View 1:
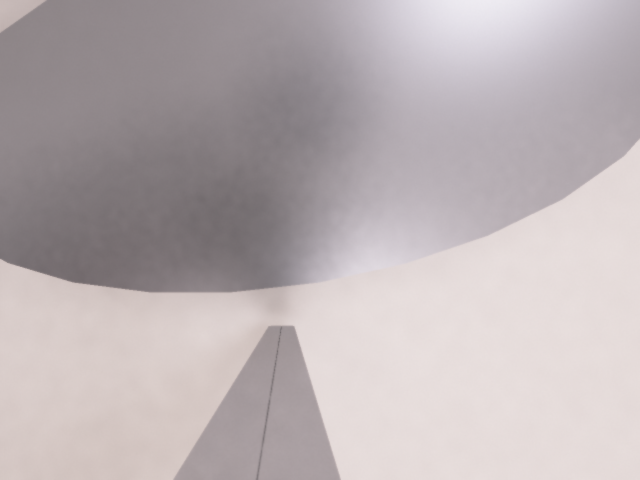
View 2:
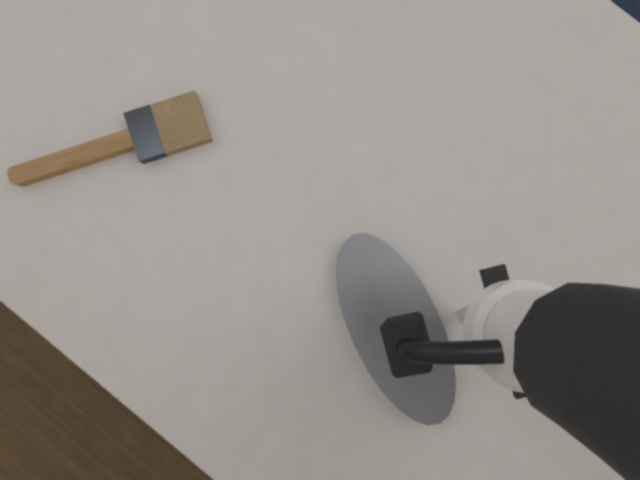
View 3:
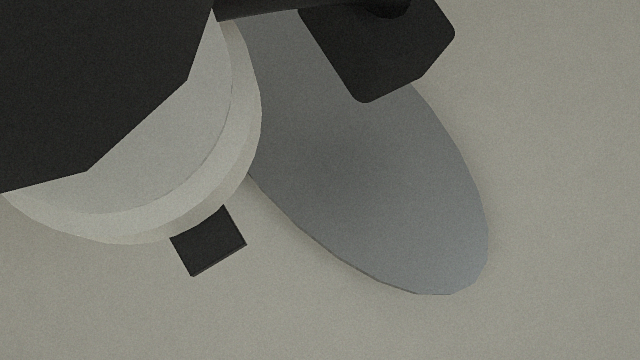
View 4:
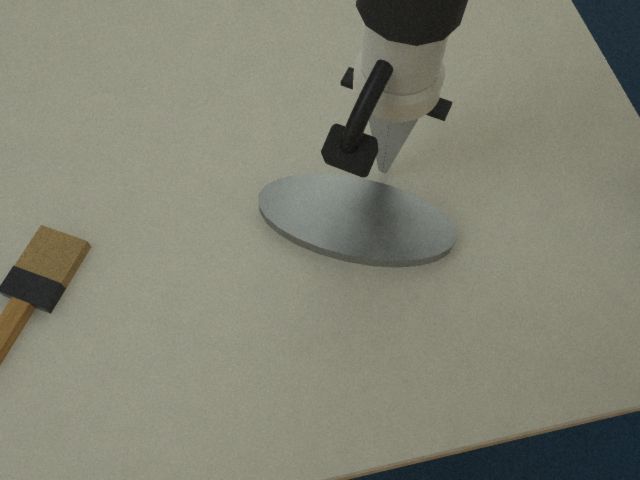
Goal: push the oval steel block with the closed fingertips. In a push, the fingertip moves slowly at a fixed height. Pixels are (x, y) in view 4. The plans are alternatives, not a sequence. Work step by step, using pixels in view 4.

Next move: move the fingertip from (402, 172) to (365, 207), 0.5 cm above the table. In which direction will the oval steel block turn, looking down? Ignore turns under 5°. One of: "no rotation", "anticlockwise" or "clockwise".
Center of mass: (355, 219)
Looking along the push, its line passes 0.3 cm right of the center of mass.
That leaves almost no lever to turn it.
Answer: no rotation

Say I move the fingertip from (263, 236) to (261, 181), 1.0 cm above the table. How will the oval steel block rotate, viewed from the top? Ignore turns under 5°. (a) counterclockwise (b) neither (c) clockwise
Center of mass: (355, 219)
Looking along the push, its line passes 8.7 cm left of the center of mass.
Pushing on the left turns it clockwise.
Answer: c

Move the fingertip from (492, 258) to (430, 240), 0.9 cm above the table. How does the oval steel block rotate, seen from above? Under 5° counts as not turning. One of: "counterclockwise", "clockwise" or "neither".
Center of mass: (355, 219)
The line of the push goes through the center of mass.
That leaves almost no lever to turn it.
Answer: neither

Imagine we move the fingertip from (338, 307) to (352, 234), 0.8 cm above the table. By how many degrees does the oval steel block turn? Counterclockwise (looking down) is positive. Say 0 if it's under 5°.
Center of mass: (355, 219)
The line of the push goes through the center of mass.
That leaves almost no lever to turn it.
Answer: 0

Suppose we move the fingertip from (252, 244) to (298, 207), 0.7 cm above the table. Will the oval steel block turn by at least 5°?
Center of mass: (355, 219)
Looking along the push, its line passes 4.7 cm left of the center of mass.
Pushing on the left turns it clockwise.
Answer: Yes.
